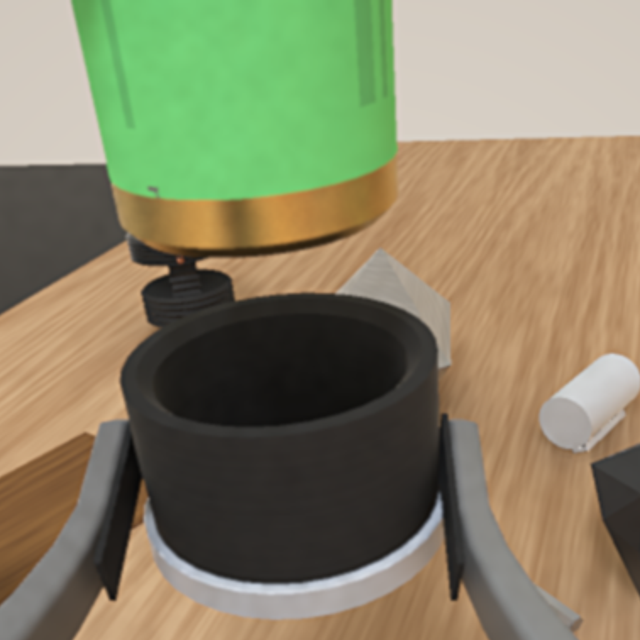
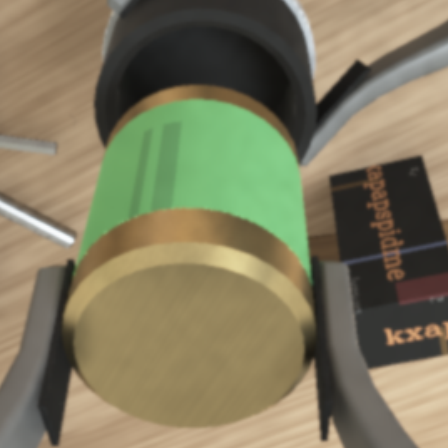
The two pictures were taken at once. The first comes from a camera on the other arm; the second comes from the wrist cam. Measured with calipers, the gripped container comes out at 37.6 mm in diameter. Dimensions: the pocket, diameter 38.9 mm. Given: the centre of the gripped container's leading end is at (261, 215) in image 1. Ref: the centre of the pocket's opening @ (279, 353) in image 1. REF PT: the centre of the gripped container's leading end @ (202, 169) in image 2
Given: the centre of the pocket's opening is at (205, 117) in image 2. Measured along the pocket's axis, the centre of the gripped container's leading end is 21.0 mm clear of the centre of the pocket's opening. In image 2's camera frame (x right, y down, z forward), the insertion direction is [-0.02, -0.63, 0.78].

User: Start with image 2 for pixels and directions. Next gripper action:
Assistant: It's lined up and straight, so guide it straight in.
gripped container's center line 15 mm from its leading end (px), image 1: (247, 97)
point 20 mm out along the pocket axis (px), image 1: (262, 222)
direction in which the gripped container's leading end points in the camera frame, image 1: [0.07, 0.83, 0.55]
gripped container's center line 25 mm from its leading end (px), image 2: (197, 246)
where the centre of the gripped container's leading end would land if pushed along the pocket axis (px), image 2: (205, 117)
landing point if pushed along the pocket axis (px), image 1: (279, 353)
